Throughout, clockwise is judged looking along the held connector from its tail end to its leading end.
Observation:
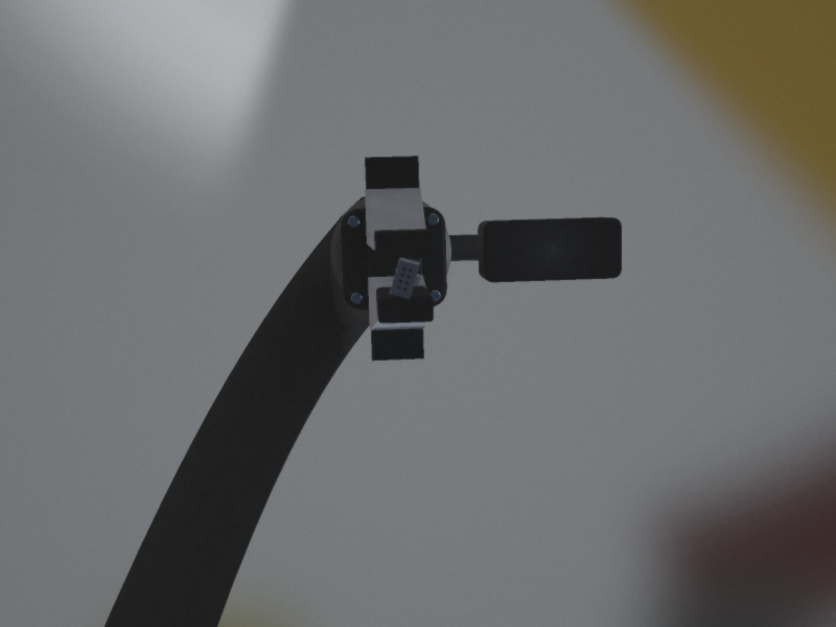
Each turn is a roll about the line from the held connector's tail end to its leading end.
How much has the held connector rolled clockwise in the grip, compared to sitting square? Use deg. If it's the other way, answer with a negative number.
-18
